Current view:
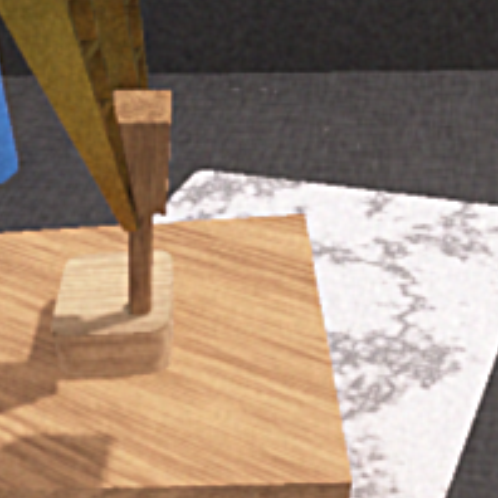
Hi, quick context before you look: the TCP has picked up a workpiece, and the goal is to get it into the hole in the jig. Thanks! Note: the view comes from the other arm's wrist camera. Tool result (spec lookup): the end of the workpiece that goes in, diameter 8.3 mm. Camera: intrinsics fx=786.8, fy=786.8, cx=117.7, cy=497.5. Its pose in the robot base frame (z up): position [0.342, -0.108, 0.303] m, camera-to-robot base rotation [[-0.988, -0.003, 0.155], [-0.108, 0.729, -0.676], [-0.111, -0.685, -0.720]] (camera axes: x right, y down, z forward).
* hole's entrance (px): (133, 307)
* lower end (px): (140, 308)
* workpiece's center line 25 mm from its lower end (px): (140, 250)
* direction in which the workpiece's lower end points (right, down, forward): [0.02, 0.57, 0.82]
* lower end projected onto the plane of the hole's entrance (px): (140, 311)
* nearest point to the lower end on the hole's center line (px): (133, 304)
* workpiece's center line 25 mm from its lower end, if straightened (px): (133, 244)

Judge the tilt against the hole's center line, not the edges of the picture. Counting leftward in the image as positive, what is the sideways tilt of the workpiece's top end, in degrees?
-5°

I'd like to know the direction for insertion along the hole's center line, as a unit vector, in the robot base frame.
[0.00, 0.00, -1.00]

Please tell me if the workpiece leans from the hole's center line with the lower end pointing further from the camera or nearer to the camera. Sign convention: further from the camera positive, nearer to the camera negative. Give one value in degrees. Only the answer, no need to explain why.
9

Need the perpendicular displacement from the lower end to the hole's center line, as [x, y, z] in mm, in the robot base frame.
[2.8, -2.8, 0.0]

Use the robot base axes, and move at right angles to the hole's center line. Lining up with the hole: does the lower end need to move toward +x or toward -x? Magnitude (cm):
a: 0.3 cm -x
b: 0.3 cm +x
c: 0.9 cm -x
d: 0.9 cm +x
b

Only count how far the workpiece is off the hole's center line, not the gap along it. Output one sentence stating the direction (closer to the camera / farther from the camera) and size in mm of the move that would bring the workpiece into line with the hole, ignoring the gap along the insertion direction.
Move it 3 mm farther from the camera.
